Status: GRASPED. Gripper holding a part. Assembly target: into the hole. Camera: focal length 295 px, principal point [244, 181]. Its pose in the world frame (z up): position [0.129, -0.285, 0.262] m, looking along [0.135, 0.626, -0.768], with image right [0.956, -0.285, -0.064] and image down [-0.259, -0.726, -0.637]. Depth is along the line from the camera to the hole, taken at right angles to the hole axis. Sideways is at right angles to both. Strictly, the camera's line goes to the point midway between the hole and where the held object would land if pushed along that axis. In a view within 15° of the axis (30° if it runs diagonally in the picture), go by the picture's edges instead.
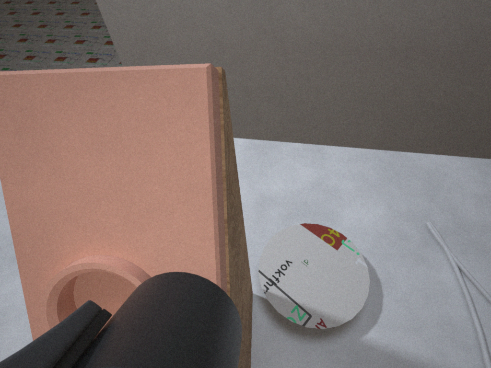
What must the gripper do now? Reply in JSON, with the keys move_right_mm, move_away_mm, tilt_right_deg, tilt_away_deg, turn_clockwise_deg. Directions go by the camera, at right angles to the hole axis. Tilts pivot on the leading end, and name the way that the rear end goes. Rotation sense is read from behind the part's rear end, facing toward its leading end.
{"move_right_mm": -20.1, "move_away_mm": 23.1, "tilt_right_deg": 1, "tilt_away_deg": 2, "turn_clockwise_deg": 0}
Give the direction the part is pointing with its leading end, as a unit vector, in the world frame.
[0.25, 0.72, -0.65]
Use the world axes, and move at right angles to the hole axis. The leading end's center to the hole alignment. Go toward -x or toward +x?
-x
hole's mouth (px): [100, 320]
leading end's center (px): [181, 328]
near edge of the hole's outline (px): [122, 283]
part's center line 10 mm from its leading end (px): [168, 358]
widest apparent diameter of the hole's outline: 101 px
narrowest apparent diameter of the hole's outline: 83 px
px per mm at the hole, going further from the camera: 2.7
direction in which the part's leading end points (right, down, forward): [0.08, -0.18, 0.98]
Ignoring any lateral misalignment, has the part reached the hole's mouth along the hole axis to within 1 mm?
no
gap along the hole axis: 12.3 mm
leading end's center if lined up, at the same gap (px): [75, 351]
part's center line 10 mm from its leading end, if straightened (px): [168, 359]
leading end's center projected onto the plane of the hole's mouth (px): [193, 298]
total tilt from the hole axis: 2.1°
